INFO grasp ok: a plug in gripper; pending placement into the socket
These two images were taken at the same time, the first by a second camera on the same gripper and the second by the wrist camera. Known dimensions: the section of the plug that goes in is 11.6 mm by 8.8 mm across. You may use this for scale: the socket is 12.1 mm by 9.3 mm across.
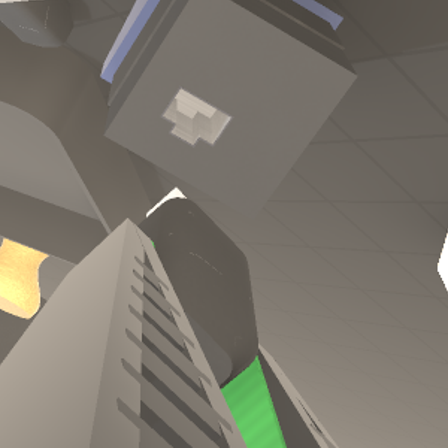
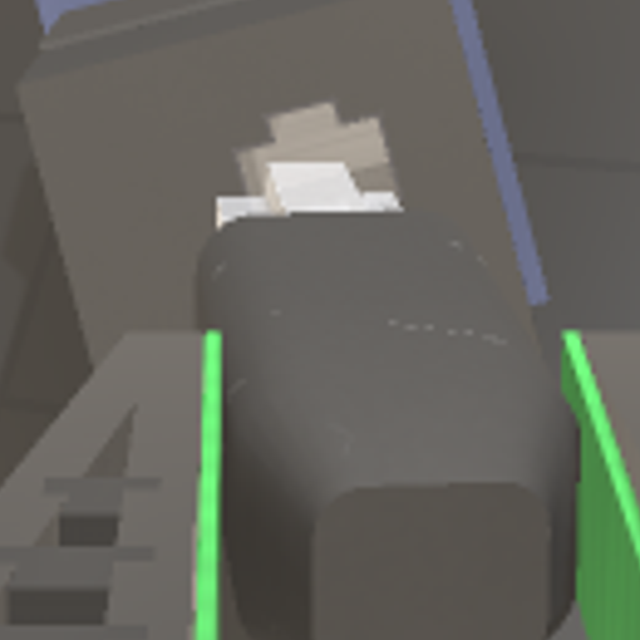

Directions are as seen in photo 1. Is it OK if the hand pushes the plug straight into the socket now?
Not yet. Swing the plug's tail end 9.0° farther from the camera, pivoting on its tip. Roll it 15.0° counterclockwise, as seen from its tail end. Move the plug 0.3 cm right and 0.4 cm closer to the camera. Then guide it straight in.
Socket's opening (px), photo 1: (196, 116)
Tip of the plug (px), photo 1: (185, 224)
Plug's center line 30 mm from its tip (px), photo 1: (181, 299)
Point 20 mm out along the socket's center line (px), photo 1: (198, 155)
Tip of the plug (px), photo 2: (303, 241)
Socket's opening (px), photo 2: (317, 175)
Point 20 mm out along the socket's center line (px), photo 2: (317, 233)
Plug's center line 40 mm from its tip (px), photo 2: (406, 513)
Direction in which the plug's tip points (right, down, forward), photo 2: [-0.09, -0.16, 0.98]
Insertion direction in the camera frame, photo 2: [0.04, -0.08, 1.00]
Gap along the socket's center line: 4.0 cm
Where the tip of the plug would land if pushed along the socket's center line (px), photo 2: (307, 124)
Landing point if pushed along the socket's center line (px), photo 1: (184, 133)

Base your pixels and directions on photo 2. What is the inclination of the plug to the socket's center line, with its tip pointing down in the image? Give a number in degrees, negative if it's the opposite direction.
-5.0

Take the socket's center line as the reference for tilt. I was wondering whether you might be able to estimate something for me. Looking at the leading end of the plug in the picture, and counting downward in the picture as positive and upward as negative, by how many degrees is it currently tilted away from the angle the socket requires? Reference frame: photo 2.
-5.0°

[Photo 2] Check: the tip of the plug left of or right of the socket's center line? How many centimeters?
Left, 0.1 cm
